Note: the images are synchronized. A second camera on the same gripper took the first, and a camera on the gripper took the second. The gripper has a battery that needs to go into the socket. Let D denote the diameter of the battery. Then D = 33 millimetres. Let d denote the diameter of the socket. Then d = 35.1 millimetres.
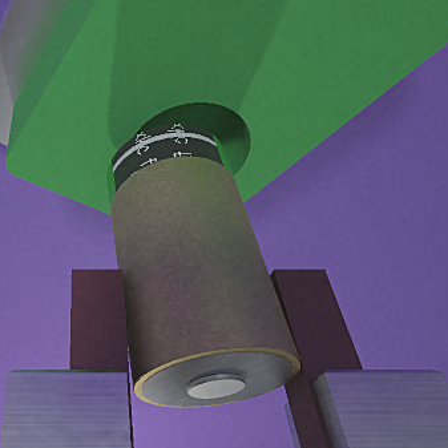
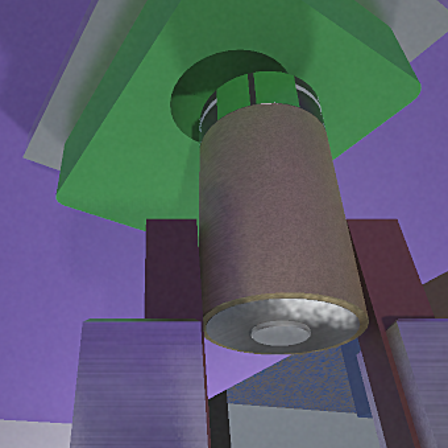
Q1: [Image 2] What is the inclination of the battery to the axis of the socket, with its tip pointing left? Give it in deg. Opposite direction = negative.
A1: -3.3
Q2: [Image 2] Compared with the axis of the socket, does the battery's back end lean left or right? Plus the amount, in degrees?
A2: Left, 3.3°
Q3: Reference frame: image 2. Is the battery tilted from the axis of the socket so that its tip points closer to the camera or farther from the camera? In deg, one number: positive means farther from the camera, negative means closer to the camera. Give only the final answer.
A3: 1.1
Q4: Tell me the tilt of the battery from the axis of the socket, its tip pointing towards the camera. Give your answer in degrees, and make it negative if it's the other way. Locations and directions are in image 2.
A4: -1.1
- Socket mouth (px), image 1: x=187, y=155
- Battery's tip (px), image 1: x=164, y=172
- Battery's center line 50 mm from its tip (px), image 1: x=203, y=333
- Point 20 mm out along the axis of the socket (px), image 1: x=197, y=207
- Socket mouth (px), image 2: x=230, y=103
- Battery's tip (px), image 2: x=258, y=120
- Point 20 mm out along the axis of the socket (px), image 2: x=237, y=154
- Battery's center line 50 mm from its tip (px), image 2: x=275, y=280
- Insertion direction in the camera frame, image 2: [0.00, -0.82, 0.57]
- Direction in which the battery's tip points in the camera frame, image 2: [0.06, -0.82, 0.57]
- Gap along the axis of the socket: 7 mm
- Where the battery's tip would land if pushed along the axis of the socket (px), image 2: x=255, y=103
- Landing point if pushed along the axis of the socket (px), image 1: x=162, y=155
